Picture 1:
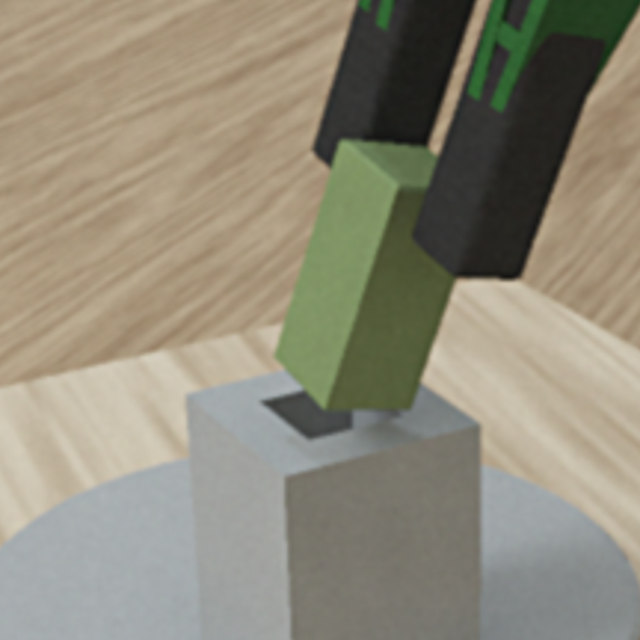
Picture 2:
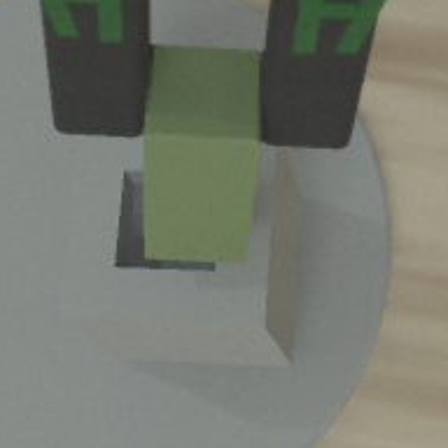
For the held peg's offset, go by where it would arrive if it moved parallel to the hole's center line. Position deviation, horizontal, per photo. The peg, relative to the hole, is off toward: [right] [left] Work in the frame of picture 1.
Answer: Right
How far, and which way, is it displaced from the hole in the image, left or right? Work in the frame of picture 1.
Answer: 1.3 mm right
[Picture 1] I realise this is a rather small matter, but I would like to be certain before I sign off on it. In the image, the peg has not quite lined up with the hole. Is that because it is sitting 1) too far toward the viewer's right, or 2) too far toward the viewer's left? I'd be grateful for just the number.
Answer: 1
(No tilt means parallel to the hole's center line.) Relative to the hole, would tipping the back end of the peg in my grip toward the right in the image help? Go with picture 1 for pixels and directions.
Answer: No
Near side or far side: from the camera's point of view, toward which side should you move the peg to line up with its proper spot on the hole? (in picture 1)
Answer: Far side
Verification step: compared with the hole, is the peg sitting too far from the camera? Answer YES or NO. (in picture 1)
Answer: NO
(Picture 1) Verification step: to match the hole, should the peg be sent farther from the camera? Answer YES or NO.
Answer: YES
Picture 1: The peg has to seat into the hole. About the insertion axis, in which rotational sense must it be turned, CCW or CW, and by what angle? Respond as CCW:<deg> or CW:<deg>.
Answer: CW:3
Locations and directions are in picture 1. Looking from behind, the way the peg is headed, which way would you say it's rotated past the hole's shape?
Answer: Counterclockwise.
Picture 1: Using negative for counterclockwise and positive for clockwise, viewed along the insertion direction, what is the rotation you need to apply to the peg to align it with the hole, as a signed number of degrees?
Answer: +3°
